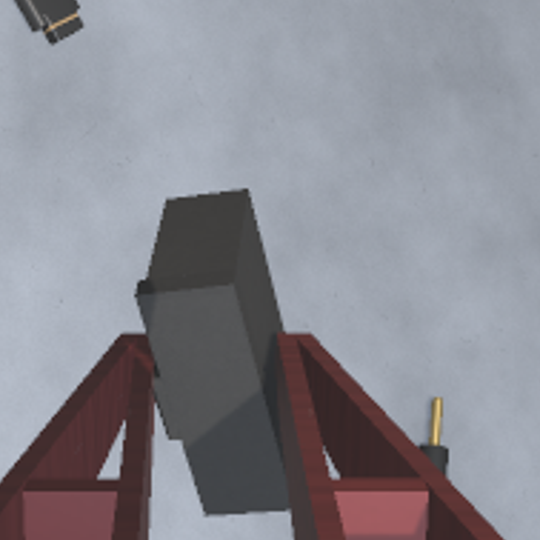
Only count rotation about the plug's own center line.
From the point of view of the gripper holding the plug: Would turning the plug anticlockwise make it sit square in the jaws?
no
